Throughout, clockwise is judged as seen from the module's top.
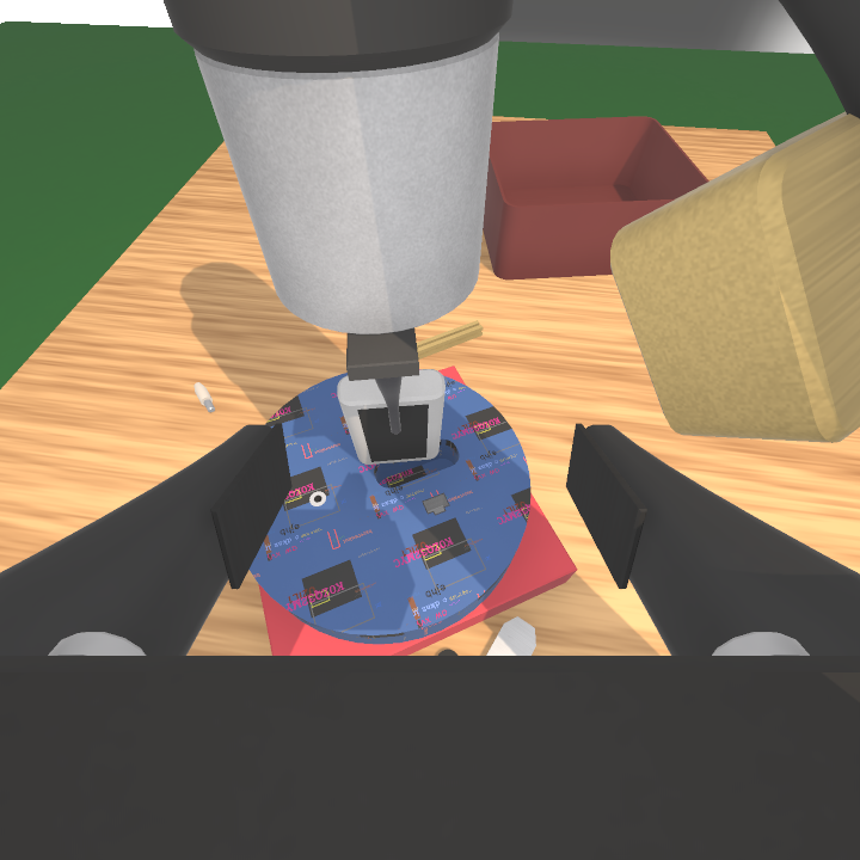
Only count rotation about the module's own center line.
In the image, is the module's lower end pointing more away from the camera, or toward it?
away
